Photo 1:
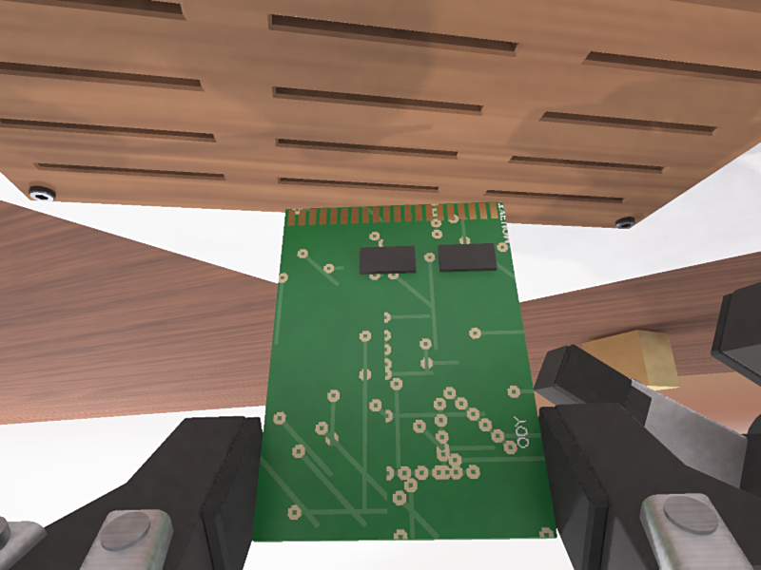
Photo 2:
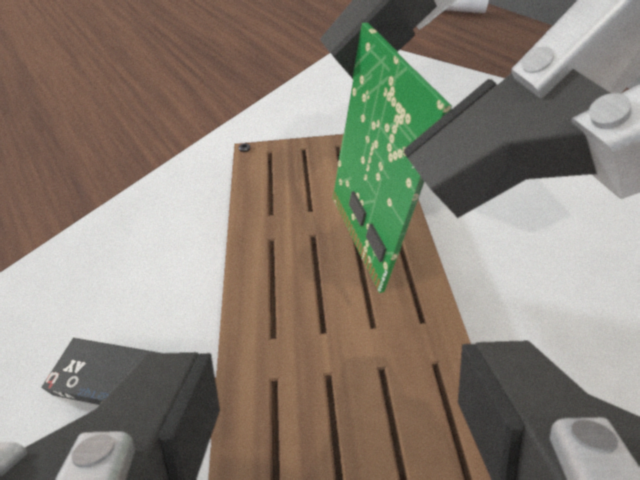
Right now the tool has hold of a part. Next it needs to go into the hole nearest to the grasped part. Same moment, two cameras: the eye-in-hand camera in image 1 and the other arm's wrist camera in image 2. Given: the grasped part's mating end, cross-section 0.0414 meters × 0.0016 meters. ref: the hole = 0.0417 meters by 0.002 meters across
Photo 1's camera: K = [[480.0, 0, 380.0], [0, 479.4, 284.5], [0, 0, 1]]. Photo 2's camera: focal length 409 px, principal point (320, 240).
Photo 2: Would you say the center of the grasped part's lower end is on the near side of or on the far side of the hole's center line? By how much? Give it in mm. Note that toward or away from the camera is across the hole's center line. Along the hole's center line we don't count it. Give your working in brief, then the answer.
Photo 2: leading end at (355, 240), hole at (363, 275)
Photo 1: leading end at (393, 207), hole at (382, 101)
Let g be the gap along the axis, d the offset away from photo 2's camera, and s the offset to the right in photo 2
s ≈ -3.1 mm
In photo 2 it looks 10.5 mm out along the axis: 0.59 g + 0.81 d + 0.01 s = 10.5
In photo 1 it looks 19.0 mm out along the axis: 0.77 g - 0.25 d - 0.59 s = 19.0
Solving: g = 21.4 mm, d = -2.6 mm
Answer: 2.6 mm to the near side
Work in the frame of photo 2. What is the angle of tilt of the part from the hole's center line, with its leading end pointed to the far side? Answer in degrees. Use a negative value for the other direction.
-4
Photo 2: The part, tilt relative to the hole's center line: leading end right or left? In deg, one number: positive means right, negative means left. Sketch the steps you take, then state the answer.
Leading end at (355, 240)
50 mm back along its center line: (393, 86)
If it were straight, that would be at (361, 92)
The difference has a component of 32.1 px right
At about 4.53 px/mm, that's 32.1 / 4.53 = 7.1 mm
Its rear end leans asin(7.1 / 50) = 8° that way, so its leading end points left
Answer: -8
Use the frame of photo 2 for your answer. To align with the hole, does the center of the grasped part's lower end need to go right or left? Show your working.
Leading end at (355, 240), hole at (363, 275)
Gap along the axis ≈ 21.4 mm
Pushed straight in, it lands at (354, 280)
Its miss has a component of 8.8 px left
Scale that way ≈ 2.85 px/mm
Offset = 8.8 / 2.85 = 3.1 mm
Answer: right
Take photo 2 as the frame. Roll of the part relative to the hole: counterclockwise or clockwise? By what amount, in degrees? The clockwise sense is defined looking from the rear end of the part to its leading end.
12° counterclockwise
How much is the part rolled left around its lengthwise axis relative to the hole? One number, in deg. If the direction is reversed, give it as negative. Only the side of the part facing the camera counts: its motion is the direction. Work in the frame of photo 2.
-12
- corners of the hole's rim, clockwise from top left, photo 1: (275, 88), (484, 107), (481, 113), (275, 95)
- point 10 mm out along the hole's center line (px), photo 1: (384, 144)
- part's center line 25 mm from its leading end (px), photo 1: (397, 327)
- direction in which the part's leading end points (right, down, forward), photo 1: [-0.01, -0.88, 0.47]
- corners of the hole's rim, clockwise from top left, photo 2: (352, 232), (357, 231), (376, 327), (370, 328)
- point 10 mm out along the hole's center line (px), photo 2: (364, 257)
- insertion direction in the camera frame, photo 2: [0.04, 0.65, 0.76]
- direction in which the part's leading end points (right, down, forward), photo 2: [-0.11, 0.70, 0.71]
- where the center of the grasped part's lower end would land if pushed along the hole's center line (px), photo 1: (389, 114)
